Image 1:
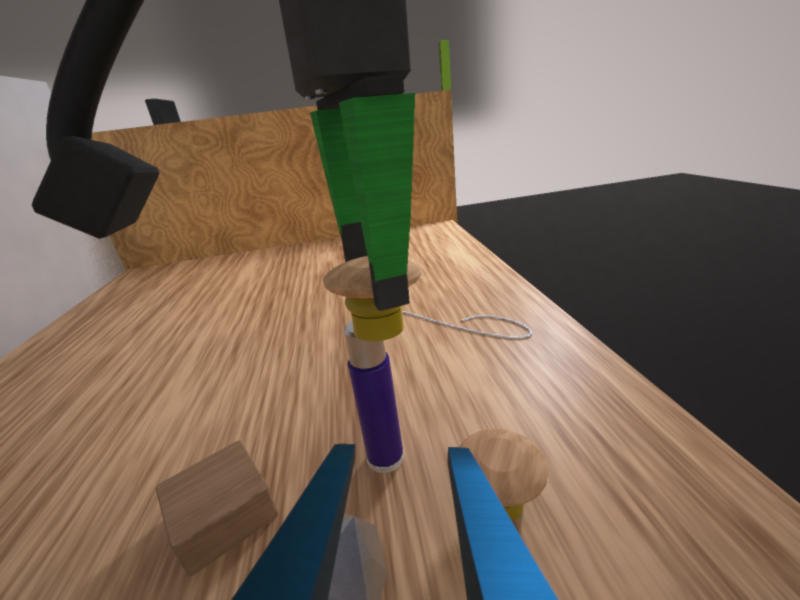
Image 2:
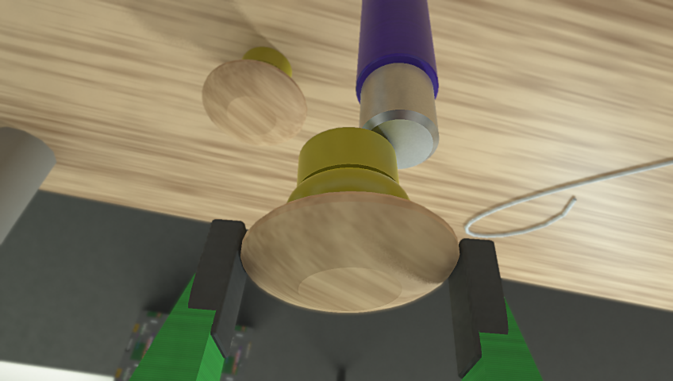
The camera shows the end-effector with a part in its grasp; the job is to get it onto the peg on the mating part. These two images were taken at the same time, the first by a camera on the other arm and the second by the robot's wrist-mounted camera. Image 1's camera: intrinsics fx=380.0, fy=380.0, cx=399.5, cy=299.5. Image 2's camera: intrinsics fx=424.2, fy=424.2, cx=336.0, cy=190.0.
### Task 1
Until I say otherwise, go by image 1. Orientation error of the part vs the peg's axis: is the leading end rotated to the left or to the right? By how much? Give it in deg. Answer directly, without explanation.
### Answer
left, 2.1°

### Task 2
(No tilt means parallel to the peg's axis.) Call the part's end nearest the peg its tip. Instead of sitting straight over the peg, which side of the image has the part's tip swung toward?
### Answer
Left

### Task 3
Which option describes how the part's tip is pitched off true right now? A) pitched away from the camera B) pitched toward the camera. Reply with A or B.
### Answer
B

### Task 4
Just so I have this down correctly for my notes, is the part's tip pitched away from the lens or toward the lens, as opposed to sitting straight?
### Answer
Toward

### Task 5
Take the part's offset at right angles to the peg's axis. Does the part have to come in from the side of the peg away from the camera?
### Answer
No

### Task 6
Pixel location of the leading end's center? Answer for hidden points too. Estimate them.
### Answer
(378, 330)

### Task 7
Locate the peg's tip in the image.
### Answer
(362, 324)

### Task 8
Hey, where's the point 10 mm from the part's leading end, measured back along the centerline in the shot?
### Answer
(377, 315)

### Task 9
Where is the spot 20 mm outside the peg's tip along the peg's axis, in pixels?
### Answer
(357, 297)

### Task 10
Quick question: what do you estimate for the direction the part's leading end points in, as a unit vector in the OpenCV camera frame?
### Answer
[0.09, 0.93, 0.35]

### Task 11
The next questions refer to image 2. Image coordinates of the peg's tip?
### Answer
(398, 145)

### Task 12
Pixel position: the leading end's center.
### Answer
(347, 161)

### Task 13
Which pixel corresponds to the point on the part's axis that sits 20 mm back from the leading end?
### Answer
(348, 213)

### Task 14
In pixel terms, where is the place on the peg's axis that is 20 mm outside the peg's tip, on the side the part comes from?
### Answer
(399, 195)

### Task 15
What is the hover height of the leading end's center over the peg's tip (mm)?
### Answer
1.6 mm

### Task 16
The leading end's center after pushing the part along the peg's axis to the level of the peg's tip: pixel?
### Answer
(347, 158)

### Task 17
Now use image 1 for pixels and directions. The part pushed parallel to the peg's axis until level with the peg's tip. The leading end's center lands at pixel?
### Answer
(379, 332)
